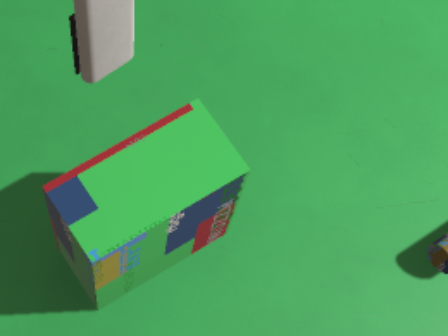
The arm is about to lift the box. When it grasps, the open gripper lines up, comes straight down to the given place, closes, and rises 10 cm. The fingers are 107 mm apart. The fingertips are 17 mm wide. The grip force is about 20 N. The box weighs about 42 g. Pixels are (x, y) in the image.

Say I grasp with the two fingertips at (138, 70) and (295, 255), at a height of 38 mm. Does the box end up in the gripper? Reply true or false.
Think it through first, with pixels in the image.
Way in: clear.
The fingers overlap it by 26 mm from their tips.
Width at the pads: 36 mm
Once gripped, the pads press on it head-on.
Weight: about 42 g
Center of mass: (144, 212), 34 mm horizontally from the middle of where it's gripped
The pads can hold that.
Answer: true
